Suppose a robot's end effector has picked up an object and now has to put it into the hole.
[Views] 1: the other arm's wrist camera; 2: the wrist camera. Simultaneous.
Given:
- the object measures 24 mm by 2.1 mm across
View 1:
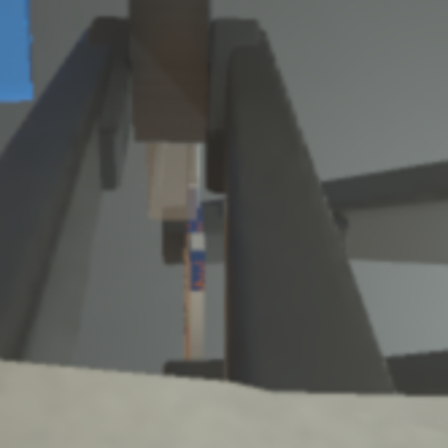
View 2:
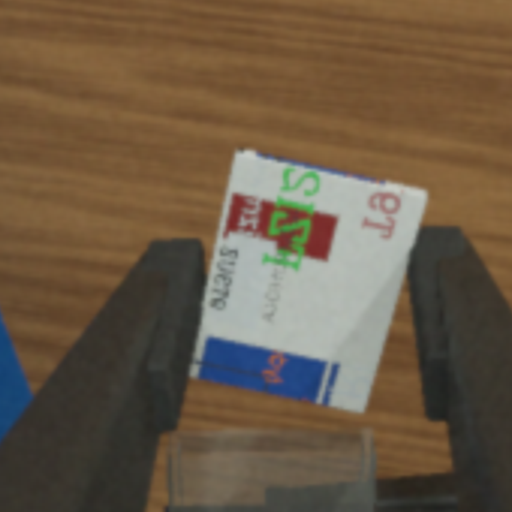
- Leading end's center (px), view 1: [194, 213]
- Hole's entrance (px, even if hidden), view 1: [177, 159]
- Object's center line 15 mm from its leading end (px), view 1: [193, 296]
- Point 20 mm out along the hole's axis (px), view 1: [178, 257]
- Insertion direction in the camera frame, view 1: [-0.01, -0.88, -0.48]
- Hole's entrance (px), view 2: [271, 443]
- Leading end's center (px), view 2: [276, 391]
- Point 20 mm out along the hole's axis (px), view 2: [271, 317]
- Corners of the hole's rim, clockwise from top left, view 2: [179, 436], [362, 433], [364, 450], [177, 452]
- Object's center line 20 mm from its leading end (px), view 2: [309, 259]
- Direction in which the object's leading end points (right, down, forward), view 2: [-0.22, 0.89, 0.40]
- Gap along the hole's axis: 10.2 mm
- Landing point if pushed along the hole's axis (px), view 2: [276, 454]
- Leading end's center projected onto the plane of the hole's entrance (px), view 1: [194, 162]
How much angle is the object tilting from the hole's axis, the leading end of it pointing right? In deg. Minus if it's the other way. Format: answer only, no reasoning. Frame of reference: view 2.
-12
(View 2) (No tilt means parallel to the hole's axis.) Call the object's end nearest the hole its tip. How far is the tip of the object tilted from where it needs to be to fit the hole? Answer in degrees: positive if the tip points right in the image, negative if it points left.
-12°
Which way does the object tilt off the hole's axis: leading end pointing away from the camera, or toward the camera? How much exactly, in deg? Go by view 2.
Toward, 1°
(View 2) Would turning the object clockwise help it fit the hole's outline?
No.
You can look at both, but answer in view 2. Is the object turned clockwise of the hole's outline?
Yes.
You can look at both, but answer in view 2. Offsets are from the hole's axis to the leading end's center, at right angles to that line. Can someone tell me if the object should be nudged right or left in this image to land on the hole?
It should be nudged left.
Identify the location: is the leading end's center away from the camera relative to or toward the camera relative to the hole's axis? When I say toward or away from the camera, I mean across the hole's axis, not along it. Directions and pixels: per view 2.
Toward
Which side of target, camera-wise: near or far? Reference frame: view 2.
Near.
